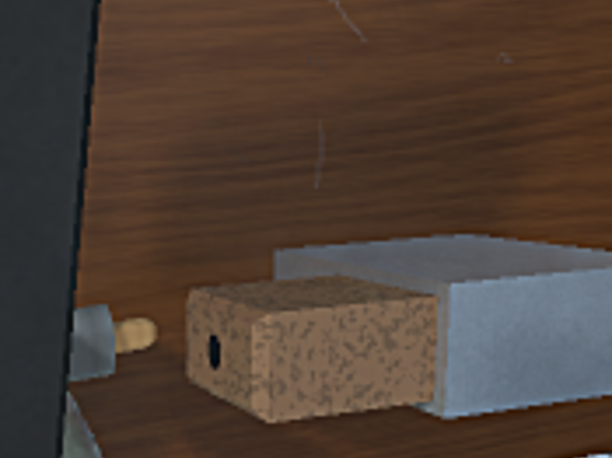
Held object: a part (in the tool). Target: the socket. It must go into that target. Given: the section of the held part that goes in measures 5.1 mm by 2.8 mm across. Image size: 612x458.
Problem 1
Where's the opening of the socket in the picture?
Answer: (214, 352)
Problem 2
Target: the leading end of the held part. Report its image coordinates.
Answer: (153, 331)
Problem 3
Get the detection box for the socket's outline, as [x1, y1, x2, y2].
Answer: [208, 334, 219, 369]
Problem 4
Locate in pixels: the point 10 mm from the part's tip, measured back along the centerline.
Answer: (97, 340)
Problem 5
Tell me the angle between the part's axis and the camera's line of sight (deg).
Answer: 65°
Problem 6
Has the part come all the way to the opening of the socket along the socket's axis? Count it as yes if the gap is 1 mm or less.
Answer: No
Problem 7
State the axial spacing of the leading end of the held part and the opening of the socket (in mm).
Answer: 7.6 mm
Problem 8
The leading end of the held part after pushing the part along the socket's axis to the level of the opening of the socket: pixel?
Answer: (194, 327)
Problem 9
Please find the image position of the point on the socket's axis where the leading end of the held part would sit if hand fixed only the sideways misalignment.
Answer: (171, 356)
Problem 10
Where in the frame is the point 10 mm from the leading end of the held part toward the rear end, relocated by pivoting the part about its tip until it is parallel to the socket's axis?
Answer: (96, 337)
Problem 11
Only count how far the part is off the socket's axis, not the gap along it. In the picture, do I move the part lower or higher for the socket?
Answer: Move it lower in the picture.
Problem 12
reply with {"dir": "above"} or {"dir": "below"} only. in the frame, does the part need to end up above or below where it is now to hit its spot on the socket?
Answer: {"dir": "below"}
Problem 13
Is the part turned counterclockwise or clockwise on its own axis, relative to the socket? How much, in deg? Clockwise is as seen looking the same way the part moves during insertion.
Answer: Can't tell exactly from this view: probably between 40° clockwise and 11° counterclockwise. I'd look again from closer, or from another side.
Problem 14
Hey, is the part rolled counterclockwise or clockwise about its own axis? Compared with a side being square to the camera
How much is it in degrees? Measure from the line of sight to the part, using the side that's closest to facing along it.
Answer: Unclear from this view: somewhere between 42° clockwise and 9° counterclockwise. A closer look or another angle would help.
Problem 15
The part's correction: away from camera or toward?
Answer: Toward the camera.
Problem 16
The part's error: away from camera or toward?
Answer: Away from the camera.
